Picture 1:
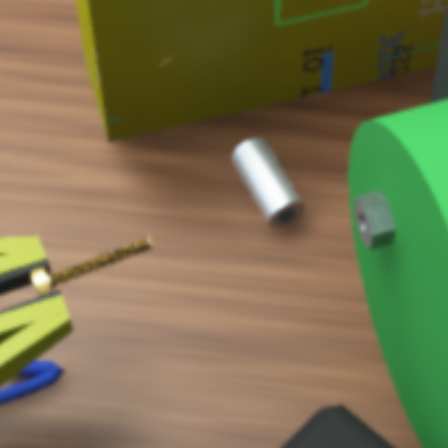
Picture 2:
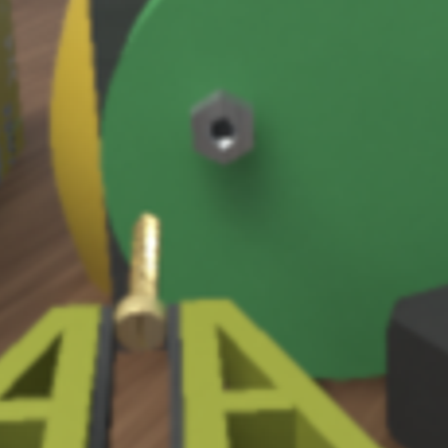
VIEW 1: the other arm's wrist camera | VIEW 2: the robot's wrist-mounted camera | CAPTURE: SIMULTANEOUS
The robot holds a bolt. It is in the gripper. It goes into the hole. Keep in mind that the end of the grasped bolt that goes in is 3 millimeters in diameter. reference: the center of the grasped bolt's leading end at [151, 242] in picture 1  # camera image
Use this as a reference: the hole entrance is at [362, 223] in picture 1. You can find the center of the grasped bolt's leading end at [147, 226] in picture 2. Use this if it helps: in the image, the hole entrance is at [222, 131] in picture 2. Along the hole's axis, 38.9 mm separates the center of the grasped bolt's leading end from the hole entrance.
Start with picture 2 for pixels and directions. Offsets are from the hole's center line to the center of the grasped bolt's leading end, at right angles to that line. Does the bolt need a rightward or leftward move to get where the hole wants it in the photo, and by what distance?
Rightward, 8.0 mm
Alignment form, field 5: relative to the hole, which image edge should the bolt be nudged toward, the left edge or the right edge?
Right edge
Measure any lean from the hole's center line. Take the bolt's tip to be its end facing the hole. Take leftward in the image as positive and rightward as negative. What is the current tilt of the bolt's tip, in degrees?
3°
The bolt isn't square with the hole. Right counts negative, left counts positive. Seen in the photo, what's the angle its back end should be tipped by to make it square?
3°
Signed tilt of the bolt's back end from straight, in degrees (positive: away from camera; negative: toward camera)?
+7°
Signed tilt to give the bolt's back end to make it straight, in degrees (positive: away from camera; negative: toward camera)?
-7°
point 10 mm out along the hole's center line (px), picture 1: [312, 237]
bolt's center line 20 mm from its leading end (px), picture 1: [50, 281]
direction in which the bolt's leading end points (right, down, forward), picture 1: [0.93, -0.36, 0.06]
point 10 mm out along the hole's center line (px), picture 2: [221, 152]
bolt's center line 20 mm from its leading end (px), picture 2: [141, 317]
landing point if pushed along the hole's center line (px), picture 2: [167, 131]
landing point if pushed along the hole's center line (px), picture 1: [348, 188]
